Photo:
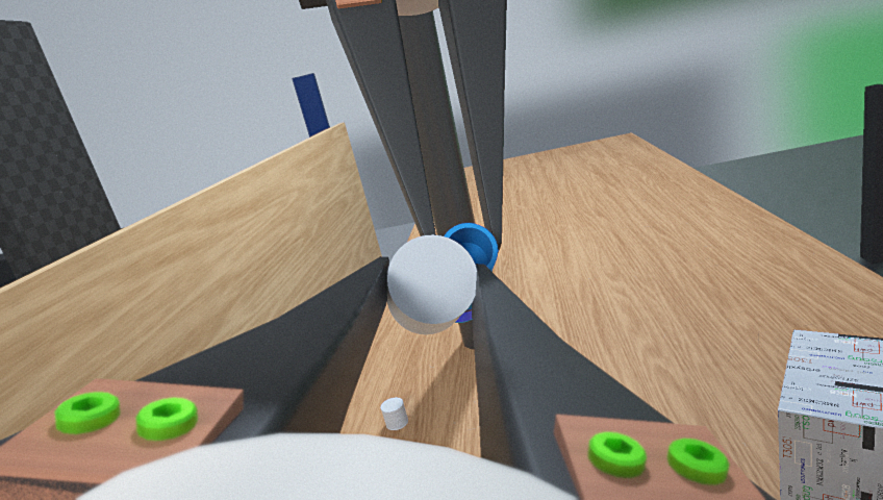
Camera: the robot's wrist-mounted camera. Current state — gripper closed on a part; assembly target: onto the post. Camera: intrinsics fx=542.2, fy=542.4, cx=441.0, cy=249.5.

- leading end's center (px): x=425, y=295
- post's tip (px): x=469, y=250
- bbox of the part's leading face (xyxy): [386, 257, 464, 334]
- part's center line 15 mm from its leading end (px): x=430, y=285
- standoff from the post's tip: 0.34 cm
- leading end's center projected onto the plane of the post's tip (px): x=426, y=297
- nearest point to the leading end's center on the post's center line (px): x=469, y=247
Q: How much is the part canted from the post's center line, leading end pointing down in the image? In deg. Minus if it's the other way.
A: 0
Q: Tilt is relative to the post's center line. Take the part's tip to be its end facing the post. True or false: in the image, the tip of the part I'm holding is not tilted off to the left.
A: False
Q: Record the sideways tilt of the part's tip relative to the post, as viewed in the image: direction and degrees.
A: Left, 6°
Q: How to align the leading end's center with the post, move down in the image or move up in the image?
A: up
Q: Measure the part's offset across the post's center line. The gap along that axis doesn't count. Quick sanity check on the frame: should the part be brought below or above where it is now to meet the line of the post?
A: Above
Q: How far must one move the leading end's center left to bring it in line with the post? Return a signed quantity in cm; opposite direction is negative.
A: -1.42
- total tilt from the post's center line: 6 degrees
